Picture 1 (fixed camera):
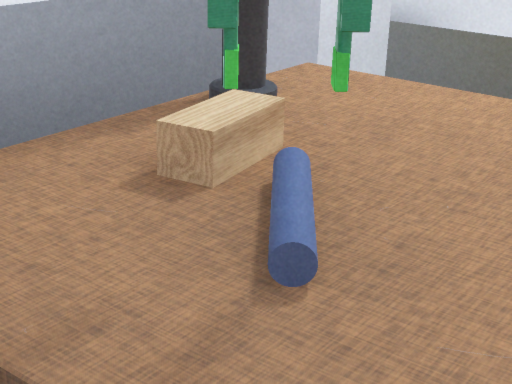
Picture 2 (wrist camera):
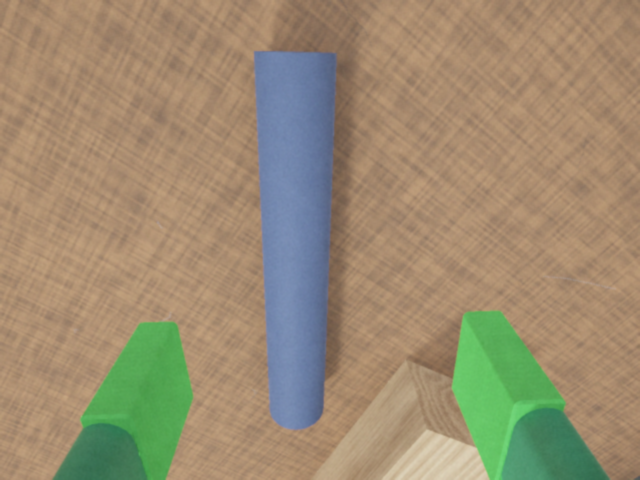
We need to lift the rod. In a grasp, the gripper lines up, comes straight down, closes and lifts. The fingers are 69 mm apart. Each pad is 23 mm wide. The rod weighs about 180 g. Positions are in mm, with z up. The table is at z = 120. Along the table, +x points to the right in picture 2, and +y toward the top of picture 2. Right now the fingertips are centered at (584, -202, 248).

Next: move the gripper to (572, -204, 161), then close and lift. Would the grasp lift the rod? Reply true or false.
false
